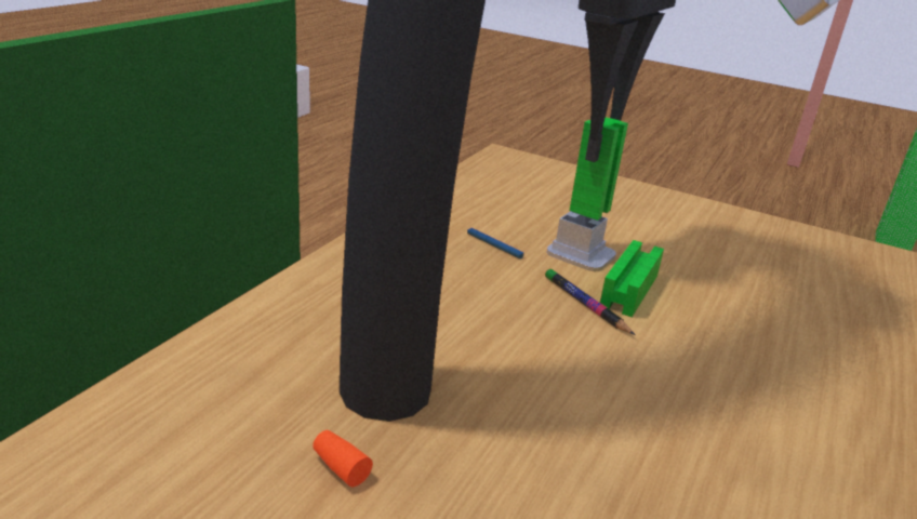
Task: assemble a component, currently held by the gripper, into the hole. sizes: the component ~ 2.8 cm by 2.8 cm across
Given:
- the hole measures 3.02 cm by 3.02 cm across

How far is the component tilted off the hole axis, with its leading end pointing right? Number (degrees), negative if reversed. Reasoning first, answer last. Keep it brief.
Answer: Leading end at (589, 210)
50 mm back along its center line: (599, 158)
If it were straight, that would be at (599, 158)
The difference has a component of 0.0 px right
At about 1.17 px/mm, that's 0.0 / 1.17 = 0.0 mm
Its rear end leans asin(0.0 / 50) = 0° that way
Answer: 0
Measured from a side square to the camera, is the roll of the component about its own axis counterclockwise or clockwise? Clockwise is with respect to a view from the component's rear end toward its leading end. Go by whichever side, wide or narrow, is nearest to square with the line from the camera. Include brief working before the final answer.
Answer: Across its leading end, its midline runs from (575, 206) to (604, 215)
Square to the camera, that would run from (574, 208) to (605, 213)
So it's rolled about 21° clockwise
Answer: clockwise
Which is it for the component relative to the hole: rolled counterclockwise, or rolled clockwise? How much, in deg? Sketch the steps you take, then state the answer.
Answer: Across its leading end, its midline runs from (575, 206) to (604, 215)
Matched to the hole, that would run from (575, 206) to (604, 215)
So it's rolled about 0°
Answer: 0°
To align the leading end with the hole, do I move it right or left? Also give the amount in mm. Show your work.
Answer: Leading end at (589, 210), hole at (583, 218)
Gap along the axis ≈ 9.1 mm
Pushed straight in, it lands at (588, 219)
Its miss has a component of 4.6 px right
Scale that way ≈ 1.12 px/mm
Offset = 4.6 / 1.12 = 4.1 mm
Answer: left, 4.1 mm
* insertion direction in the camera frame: [-0.09, 0.88, 0.48]
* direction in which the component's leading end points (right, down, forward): [-0.09, 0.88, 0.48]
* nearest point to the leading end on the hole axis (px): (585, 209)
